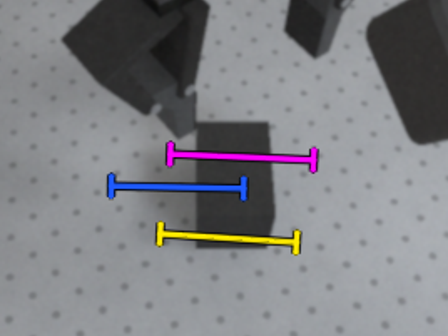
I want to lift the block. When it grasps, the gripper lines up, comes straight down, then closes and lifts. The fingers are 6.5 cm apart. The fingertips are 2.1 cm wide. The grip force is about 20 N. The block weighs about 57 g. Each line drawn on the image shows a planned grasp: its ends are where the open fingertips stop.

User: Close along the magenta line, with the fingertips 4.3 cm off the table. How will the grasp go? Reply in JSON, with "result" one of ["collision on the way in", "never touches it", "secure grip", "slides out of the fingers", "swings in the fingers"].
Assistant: {"result": "never touches it"}
